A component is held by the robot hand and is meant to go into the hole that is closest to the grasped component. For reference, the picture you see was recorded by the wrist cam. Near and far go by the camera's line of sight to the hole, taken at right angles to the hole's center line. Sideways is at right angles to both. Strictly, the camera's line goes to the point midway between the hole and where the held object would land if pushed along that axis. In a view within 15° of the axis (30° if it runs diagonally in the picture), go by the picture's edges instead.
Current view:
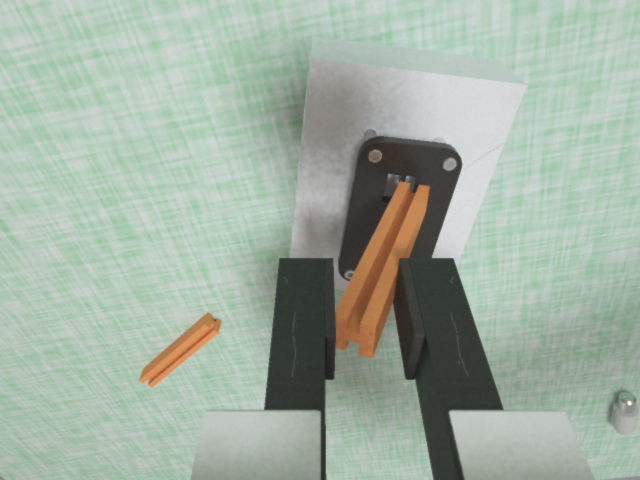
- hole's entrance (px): [400, 189]
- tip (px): [413, 196]
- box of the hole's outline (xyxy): [382, 174, 420, 204]
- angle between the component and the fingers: 21 degrees
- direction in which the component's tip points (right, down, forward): [0.35, -0.52, 0.78]
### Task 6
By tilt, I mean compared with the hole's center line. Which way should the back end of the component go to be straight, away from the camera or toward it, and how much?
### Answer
Away from the camera, 10 degrees.
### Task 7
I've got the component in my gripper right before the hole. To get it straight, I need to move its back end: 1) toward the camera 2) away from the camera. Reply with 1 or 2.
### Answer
2
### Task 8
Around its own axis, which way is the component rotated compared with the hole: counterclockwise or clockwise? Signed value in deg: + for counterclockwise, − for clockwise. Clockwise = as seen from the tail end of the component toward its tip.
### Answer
7
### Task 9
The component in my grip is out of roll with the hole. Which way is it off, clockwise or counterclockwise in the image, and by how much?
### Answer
Counterclockwise, by 7°.
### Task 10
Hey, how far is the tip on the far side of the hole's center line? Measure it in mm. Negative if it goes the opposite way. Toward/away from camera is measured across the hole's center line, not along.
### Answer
0
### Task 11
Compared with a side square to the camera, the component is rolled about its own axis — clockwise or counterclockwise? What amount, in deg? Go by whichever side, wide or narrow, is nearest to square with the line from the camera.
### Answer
14 degrees counterclockwise
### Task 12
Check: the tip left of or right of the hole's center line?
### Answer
right
